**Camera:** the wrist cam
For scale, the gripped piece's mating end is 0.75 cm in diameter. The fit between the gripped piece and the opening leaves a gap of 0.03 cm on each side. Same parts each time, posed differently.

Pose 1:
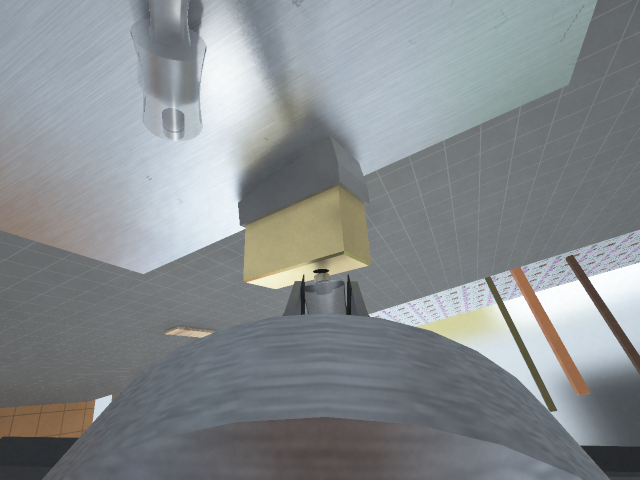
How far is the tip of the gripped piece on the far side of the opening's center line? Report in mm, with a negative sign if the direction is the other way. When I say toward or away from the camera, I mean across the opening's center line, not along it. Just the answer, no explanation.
-2
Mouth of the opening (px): [321, 271]
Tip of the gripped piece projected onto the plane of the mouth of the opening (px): [321, 269]
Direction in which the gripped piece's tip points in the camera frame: [-0.14, -0.91, 0.38]
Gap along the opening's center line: 3 mm

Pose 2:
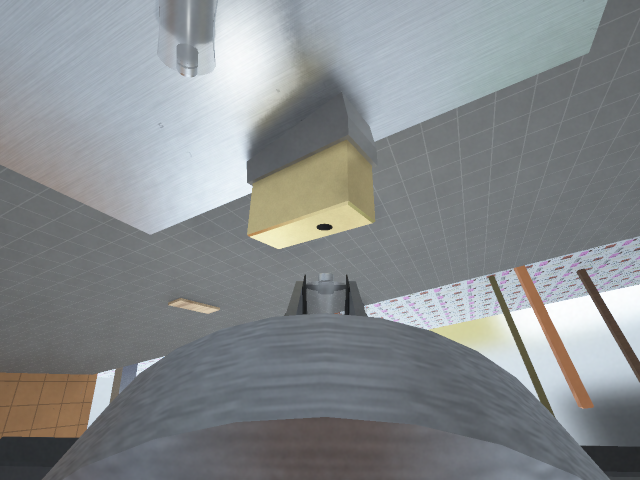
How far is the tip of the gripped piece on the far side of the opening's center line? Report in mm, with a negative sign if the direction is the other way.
6
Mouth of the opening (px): [324, 227]
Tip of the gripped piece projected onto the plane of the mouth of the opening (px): [326, 232]
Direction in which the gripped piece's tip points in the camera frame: [0.02, -0.92, 0.39]
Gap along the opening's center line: 22 mm

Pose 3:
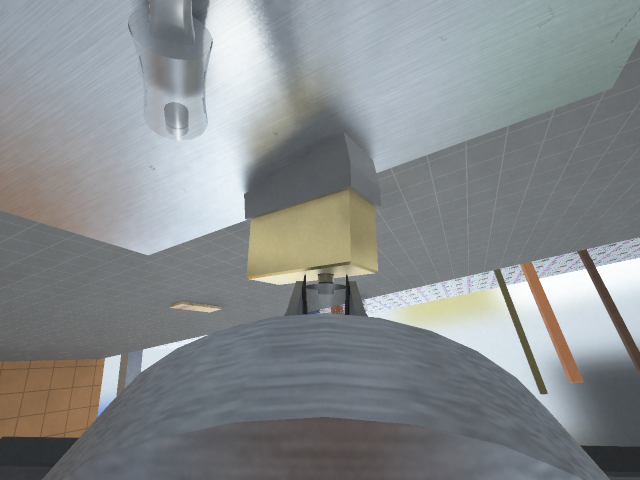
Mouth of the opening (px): [325, 274]
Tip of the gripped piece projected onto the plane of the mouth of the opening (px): [325, 275]
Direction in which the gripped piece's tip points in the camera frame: [0.01, -0.95, 0.30]
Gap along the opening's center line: 0 mm

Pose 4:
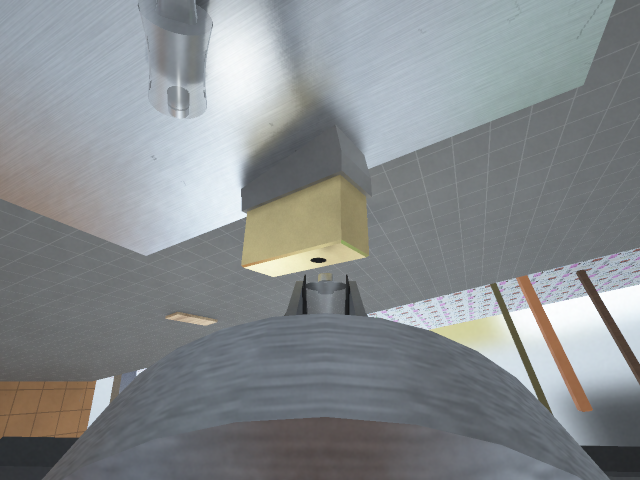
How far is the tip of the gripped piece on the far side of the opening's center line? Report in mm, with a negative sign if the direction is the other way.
0
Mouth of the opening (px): [318, 260]
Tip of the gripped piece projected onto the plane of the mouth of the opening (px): [326, 260]
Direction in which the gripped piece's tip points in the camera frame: [0.01, -0.92, 0.38]
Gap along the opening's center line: 7 mm

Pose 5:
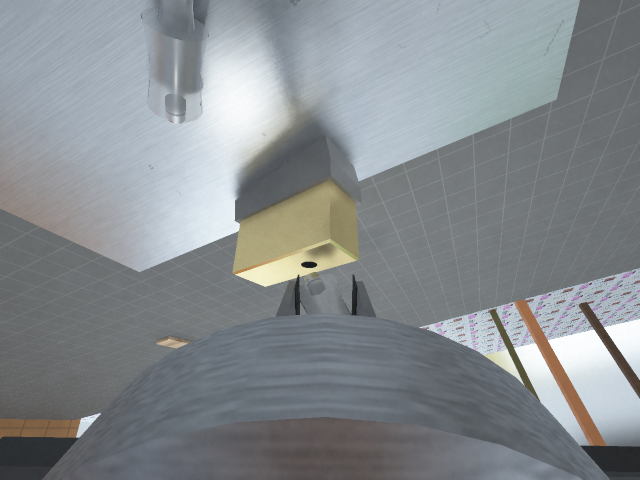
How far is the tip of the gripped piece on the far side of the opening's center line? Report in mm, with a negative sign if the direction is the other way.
1
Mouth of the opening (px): [309, 264]
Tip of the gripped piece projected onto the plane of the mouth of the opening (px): [311, 265]
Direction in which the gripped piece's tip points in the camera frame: [-0.41, -0.78, 0.48]
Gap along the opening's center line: 6 mm
